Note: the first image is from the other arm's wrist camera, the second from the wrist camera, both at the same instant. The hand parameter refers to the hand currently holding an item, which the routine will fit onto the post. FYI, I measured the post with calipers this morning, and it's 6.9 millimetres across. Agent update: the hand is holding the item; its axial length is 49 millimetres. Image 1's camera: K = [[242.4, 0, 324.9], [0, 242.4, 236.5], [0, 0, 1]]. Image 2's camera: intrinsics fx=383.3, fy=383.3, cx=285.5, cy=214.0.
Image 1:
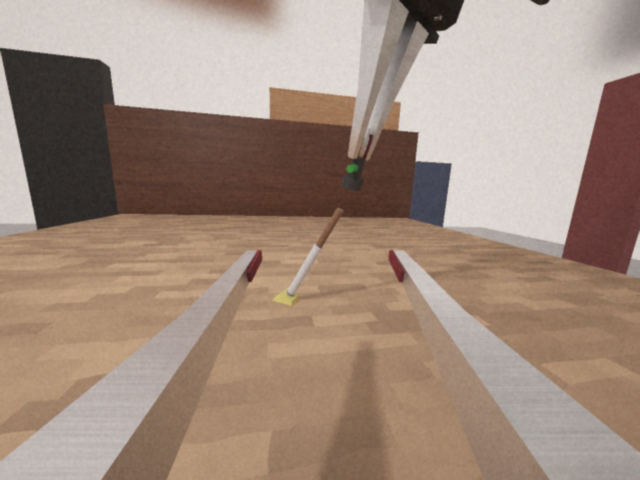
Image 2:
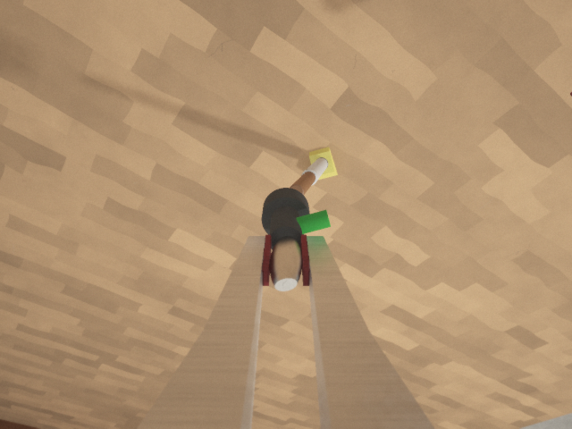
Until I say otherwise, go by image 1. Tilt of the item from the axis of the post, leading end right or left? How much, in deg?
14.6 degrees right
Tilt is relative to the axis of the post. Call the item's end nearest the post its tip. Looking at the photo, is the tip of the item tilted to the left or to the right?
To the right.
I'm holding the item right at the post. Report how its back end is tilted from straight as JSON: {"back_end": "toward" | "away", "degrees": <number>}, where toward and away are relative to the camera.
{"back_end": "toward", "degrees": 3.8}
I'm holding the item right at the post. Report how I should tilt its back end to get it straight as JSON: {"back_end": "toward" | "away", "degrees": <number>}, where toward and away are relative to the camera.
{"back_end": "away", "degrees": 3.8}
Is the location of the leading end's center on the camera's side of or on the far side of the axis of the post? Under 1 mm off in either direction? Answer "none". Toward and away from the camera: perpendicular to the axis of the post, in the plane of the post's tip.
Far side
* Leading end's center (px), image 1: [351, 187]
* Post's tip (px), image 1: [340, 209]
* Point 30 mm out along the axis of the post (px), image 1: [358, 180]
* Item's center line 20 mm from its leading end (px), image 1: [357, 164]
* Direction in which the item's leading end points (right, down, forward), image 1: [-0.23, 0.88, 0.42]
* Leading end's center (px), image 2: [285, 209]
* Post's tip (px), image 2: [295, 192]
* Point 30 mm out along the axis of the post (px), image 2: [281, 207]
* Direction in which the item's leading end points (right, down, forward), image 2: [0.00, -0.41, 0.91]
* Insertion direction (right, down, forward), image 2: [0.19, -0.24, 0.95]
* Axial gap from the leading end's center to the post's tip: 21.4 mm
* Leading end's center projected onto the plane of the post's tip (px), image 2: [295, 197]
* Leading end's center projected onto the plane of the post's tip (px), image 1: [338, 208]
